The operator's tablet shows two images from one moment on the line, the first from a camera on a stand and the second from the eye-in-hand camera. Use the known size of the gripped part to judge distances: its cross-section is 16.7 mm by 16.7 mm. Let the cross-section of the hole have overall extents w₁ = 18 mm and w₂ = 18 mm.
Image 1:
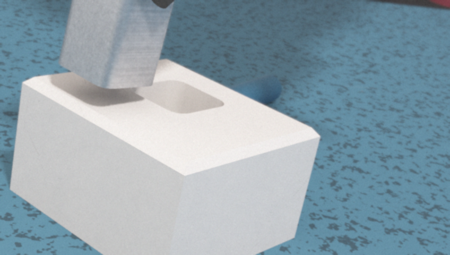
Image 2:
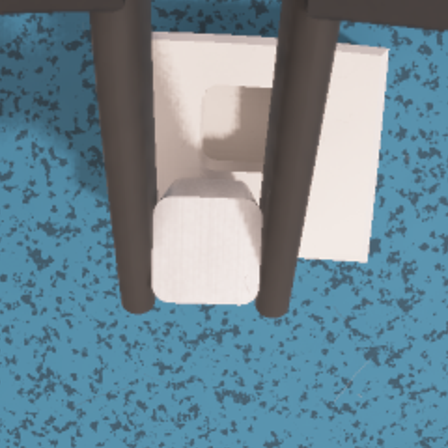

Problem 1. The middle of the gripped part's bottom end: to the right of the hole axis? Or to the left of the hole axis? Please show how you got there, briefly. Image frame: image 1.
Tip at (105, 73), hole at (177, 96)
Gap along the axis ≈ 5.6 mm
Pushed straight in, it lands at (102, 96)
Its miss has a component of 74.1 px to the left
Scale that way ≈ 4.37 px/mm
Offset = 74.1 / 4.37 = 17.0 mm
Answer: left
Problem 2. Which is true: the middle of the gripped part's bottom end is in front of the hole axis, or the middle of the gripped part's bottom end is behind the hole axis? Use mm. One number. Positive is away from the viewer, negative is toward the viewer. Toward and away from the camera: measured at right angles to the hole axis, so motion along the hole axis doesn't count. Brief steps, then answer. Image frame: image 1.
Tip at (105, 73), hole at (177, 96)
Gap along the axis ≈ 5.6 mm
Pushed straight in, it lands at (102, 96)
Its miss has a component of 13.7 px toward the viewer
Scale that way ≈ 1.49 px/mm
Offset = 13.7 / 1.49 = 9.2 mm
Answer: -9.2
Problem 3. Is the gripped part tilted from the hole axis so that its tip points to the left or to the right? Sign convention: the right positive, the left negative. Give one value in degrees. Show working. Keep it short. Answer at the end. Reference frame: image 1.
Tip at (105, 73)
10 mm back along its center line: (116, 30)
If it were straight, that would be at (112, 30)
The difference has a component of 3.5 px to the right
At about 4.64 px/mm, that's 3.5 / 4.64 = 0.8 mm
Its rear end leans asin(0.8 / 10) = 5° that way, so its tip points to the left
Answer: -5
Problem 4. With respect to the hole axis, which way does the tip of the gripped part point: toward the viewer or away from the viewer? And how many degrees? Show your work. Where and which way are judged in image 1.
Tip at (105, 73)
10 mm back along its center line: (116, 30)
If it were straight, that would be at (112, 30)
The difference has a component of 0.6 px away from the viewer
At about 1.28 px/mm, that's 0.6 / 1.28 = 0.5 mm
Its rear end leans asin(0.5 / 10) = 3° that way, so its tip points toward the viewer
Answer: toward, 3°
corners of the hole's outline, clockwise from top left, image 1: (124, 87), (176, 78), (230, 104), (178, 115)
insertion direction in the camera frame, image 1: [-0.19, 0.91, 0.36]
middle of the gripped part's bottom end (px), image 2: (208, 219)
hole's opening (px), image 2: (243, 129)
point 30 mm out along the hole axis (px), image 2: (245, 145)
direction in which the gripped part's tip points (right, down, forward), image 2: [-0.05, -0.31, 0.95]
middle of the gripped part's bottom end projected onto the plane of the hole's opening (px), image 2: (209, 213)
